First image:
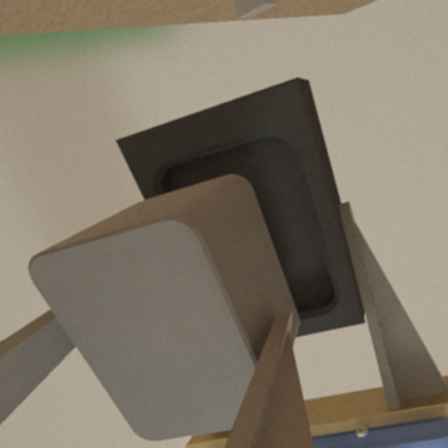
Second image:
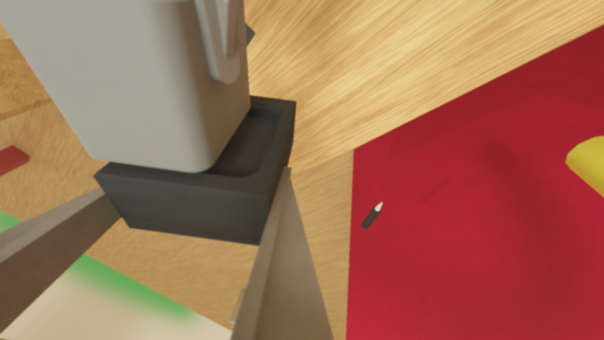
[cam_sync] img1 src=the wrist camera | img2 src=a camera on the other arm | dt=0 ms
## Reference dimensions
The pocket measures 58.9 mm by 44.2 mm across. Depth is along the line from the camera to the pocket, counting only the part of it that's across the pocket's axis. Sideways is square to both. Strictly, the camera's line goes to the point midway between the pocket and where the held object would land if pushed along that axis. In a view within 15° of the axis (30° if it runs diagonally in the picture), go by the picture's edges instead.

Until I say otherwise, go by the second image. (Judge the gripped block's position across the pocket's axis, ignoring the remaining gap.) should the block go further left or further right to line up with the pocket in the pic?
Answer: further right
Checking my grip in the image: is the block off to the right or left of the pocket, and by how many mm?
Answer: Left, 14.6 mm
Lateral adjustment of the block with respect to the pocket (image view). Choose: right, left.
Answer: Right
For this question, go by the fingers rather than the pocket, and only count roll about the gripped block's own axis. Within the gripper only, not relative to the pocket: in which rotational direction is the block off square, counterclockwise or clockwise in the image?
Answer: Counterclockwise
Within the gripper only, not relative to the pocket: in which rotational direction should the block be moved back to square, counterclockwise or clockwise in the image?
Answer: Clockwise
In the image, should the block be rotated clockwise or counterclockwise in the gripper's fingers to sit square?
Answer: clockwise
